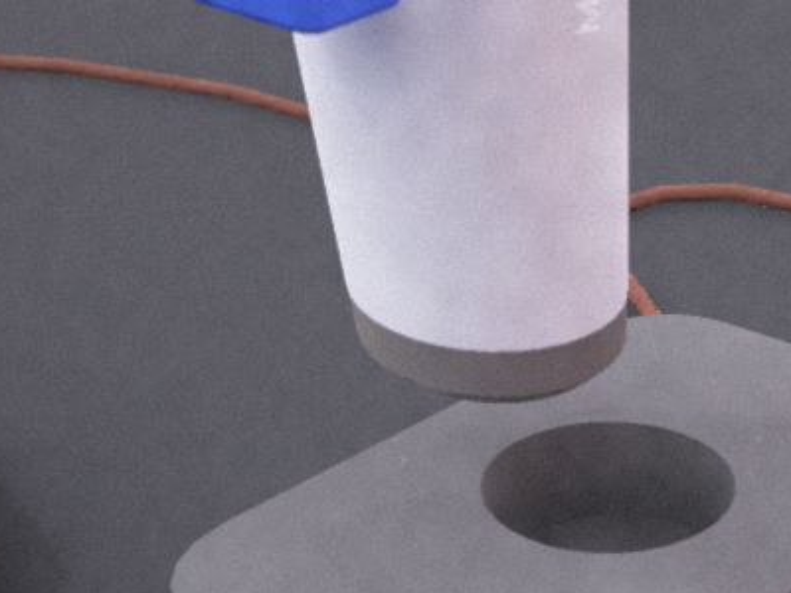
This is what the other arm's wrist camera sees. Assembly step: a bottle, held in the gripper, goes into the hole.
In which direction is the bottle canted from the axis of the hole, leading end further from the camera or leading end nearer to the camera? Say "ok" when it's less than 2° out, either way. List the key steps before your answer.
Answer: If it were straight, the bottle would be seen about 66° from end-on
It's seen about 60° from end-on
Its back end leans 66 - 60 = 6° nearer to the camera, so its leading end points further from the camera
So: Further
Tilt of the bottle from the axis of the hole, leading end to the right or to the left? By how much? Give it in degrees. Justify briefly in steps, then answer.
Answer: Leading end at (498, 342)
20 mm back along its center line: (475, 124)
If it were straight, that would be at (467, 115)
The difference has a component of 8.2 px to the right
At about 12.38 px/mm, that's 8.2 / 12.38 = 0.7 mm
Its back end leans asin(0.7 / 20) = 2° that way, so its leading end points to the left
So: 2° left
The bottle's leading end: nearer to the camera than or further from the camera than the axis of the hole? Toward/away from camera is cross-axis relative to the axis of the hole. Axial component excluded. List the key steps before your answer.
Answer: Leading end at (498, 342), hole at (610, 481)
Gap along the axis ≈ 12.7 mm
Pushed straight in, it lands at (513, 458)
Its miss has a component of 27.2 px further from the camera
Scale that way ≈ 4.85 px/mm
Offset = 27.2 / 4.85 = 5.6 mm
So: Further
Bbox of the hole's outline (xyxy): [480, 421, 735, 553]
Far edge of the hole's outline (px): (601, 421)
